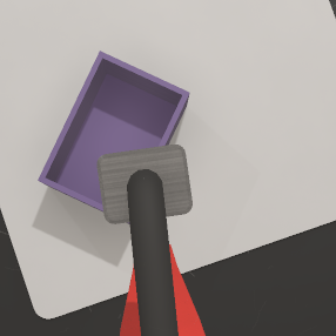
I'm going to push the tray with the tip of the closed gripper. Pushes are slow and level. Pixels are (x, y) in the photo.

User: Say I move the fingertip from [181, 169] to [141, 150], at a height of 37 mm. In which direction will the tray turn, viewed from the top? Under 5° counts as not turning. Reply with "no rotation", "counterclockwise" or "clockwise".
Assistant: no rotation
